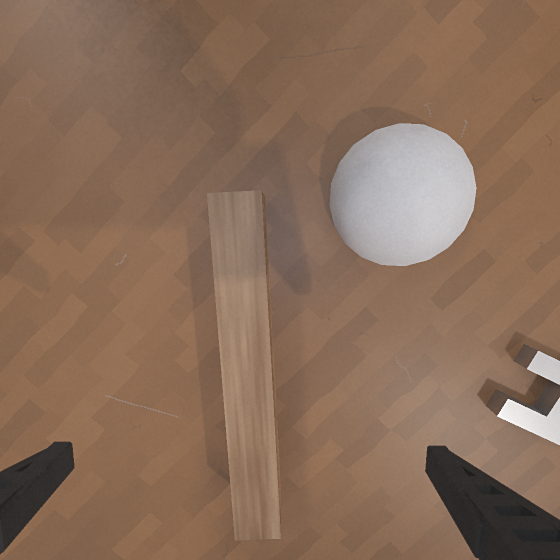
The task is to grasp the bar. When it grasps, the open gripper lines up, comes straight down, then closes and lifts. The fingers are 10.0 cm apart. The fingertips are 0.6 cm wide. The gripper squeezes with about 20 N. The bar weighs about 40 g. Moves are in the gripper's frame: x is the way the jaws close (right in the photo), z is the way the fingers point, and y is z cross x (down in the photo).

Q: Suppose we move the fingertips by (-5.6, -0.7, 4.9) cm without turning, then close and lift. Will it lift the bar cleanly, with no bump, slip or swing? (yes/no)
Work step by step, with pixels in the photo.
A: Open fingertips: (8, 361) and (245, 363)
Their height above the table: 0.9 cm
Way in: a finger hits the bar at (242, 388).
Answer: no

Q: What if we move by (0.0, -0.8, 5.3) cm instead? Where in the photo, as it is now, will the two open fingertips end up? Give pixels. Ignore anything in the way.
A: (144, 358) and (376, 360)

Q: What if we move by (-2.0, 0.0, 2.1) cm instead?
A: (53, 413) and (343, 416)

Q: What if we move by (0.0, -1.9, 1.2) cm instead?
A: (91, 374) and (414, 377)
